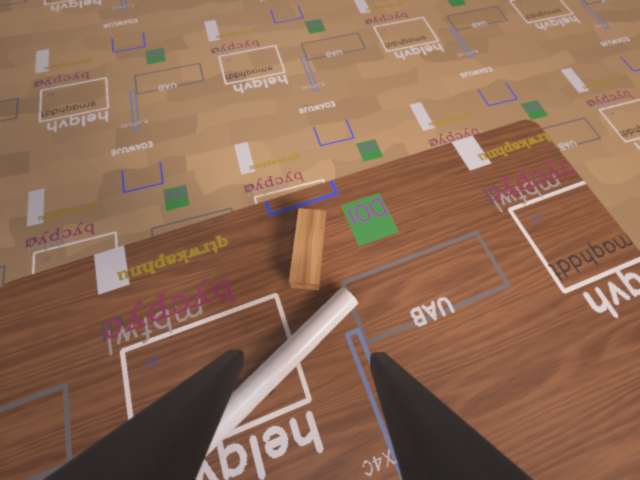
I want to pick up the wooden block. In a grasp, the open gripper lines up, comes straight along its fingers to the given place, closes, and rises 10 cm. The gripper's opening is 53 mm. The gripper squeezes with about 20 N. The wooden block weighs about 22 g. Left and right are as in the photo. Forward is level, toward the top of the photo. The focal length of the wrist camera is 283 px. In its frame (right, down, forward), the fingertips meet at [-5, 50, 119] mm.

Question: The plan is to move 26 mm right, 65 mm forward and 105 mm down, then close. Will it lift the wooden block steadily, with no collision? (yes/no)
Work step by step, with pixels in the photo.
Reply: Open fingertips: [310, 270] and [372, 271]
Their height above the table: 7 mm
Way in: a finger hits the wooden block at [307, 280].
Answer: no
